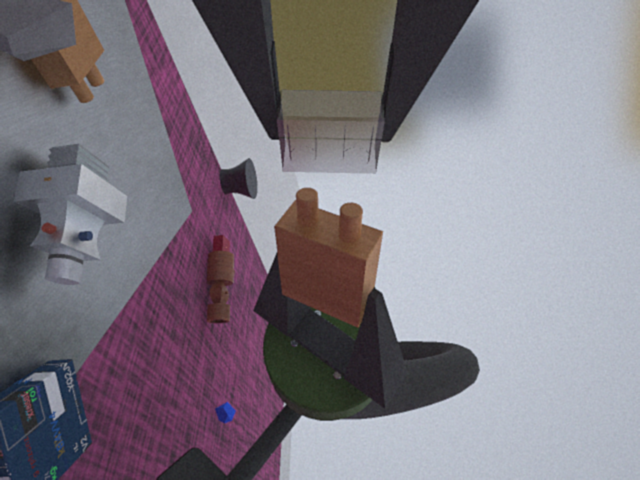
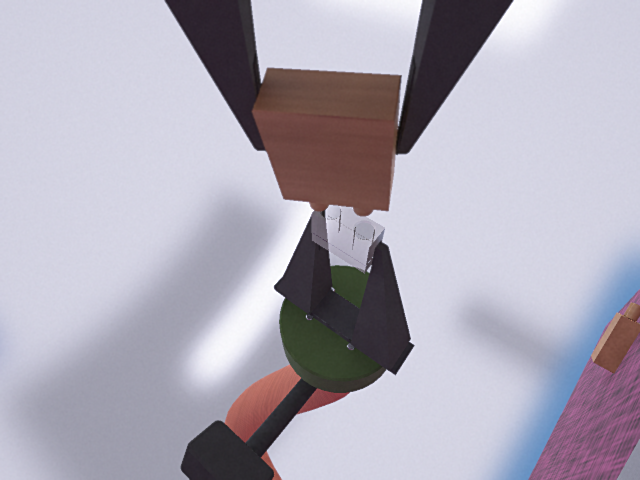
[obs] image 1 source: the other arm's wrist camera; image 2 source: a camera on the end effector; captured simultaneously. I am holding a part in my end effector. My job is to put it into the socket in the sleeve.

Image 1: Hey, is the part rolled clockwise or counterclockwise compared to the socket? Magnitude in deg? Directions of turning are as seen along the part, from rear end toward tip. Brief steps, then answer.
Across its tip, its midline runs from (297, 190) to (361, 212)
Matched to the socket, that would run from (292, 200) to (364, 201)
So it's rolled about 25° counterclockwise
So: 25° counterclockwise
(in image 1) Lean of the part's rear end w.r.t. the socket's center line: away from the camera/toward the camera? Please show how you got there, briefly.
Tip at (328, 201)
50 mm back along its center line: (327, 280)
If it were straight, that would be at (327, 265)
The difference has a component of 16.0 px toward the camera
At about 1.92 px/mm, that's 16.0 / 1.92 = 8.3 mm
Its rear end leans asin(8.3 / 50) = 10° that way, so its tip points away from the camera
So: Toward
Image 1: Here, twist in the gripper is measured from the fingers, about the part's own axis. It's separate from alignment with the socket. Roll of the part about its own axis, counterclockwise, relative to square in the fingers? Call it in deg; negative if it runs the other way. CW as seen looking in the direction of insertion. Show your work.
Across its tip, its midline runs from (297, 190) to (361, 212)
Square in the fingers, that would run from (300, 187) to (358, 216)
So it's rolled about 9° clockwise
So: -9
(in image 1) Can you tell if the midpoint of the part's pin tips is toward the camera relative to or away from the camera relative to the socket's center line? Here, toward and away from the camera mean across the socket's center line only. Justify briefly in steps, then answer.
Image 1: tip at (328, 201), socket at (329, 158)
Image 2: tip at (341, 205), socket at (347, 220)
Let g be the gap along the axis, d the offset away from image 1's camera, and s the offset to the right in image 1
s ≈ 0.0 mm
In image 1 it looks 15.8 mm out along the axis: 0.67 g - 0.74 d = 15.8
In image 2 it looks 5.7 mm out along the axis: 0.59 g + 0.7 d + 0.41 s = 5.7
Solving: g = 16.9 mm, d = -6.1 mm
So: Toward
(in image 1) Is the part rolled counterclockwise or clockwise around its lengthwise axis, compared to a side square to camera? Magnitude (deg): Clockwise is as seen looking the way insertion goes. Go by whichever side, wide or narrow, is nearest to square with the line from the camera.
26° counterclockwise
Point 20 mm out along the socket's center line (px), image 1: (328, 193)
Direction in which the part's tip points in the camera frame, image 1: [-0.01, -0.67, -0.74]
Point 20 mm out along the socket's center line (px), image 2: (350, 191)
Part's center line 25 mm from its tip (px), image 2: (336, 170)
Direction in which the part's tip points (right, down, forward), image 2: [0.11, 0.45, 0.89]
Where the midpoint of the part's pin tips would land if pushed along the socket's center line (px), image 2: (339, 228)
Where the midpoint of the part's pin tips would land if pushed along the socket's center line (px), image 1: (329, 171)
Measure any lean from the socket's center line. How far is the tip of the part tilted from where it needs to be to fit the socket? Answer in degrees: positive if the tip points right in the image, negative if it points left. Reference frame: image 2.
+5°
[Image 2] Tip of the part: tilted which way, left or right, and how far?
5° to the right
